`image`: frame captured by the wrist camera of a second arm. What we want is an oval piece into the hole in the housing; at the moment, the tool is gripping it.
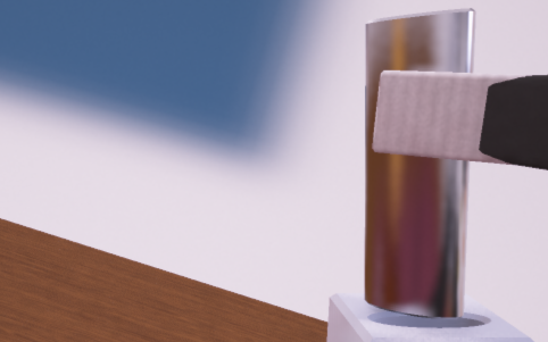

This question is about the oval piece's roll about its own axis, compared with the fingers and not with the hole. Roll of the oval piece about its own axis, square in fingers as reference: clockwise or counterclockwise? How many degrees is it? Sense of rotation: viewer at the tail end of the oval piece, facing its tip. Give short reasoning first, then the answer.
Across its tip, its midline runs from (369, 300) to (458, 318)
Square in the fingers, that would run from (364, 303) to (463, 314)
So it's rolled about 14° clockwise
Answer: clockwise, 14 degrees

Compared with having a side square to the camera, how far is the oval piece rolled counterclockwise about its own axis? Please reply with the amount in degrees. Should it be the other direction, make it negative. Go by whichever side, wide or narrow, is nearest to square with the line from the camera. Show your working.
Across its tip, its midline runs from (369, 300) to (458, 318)
Square to the camera, that would run from (361, 307) to (464, 310)
So it's rolled about 30° clockwise
Answer: -30

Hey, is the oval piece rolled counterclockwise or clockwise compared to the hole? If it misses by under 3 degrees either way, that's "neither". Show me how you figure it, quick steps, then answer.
Across its tip, its midline runs from (369, 300) to (458, 318)
Matched to the hole, that would run from (362, 311) to (460, 306)
So it's rolled about 48° clockwise
Answer: clockwise

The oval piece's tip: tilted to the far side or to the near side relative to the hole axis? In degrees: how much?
far side, 2 degrees

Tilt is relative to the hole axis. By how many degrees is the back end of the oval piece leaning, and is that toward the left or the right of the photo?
3°, toward the left.

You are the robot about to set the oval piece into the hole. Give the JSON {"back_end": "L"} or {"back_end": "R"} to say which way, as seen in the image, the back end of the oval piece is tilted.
{"back_end": "L"}
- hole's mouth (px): (428, 318)
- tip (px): (411, 308)
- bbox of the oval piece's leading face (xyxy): [367, 299, 460, 319]
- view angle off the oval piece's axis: 73 degrees
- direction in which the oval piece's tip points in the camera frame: [0.06, 0.96, 0.26]
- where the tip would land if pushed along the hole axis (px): (410, 318)
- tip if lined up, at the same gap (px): (429, 309)
